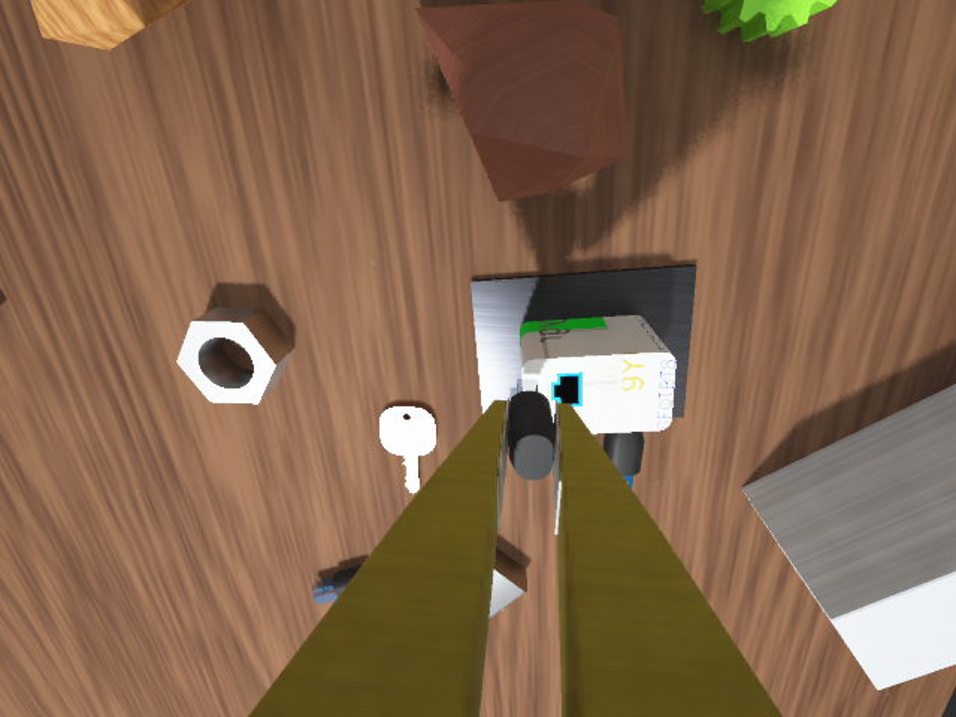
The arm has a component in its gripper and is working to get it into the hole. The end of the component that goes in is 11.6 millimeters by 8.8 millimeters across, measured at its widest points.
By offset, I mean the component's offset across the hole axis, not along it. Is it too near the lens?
Yes
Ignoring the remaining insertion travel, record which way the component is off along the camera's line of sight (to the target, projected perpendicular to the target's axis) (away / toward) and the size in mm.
Toward, 7.8 mm
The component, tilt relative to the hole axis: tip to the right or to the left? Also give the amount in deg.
1° left
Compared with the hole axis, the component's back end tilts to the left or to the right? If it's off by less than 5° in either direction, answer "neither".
neither
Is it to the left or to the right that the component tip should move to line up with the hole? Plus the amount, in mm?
15.4 mm right
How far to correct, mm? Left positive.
-15.4 mm
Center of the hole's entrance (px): x=569, y=390
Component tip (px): x=525, y=393
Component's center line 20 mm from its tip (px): x=529, y=424
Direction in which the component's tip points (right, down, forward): [0.03, -0.40, 0.92]
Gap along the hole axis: 12.5 mm
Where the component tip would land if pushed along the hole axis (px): x=524, y=378
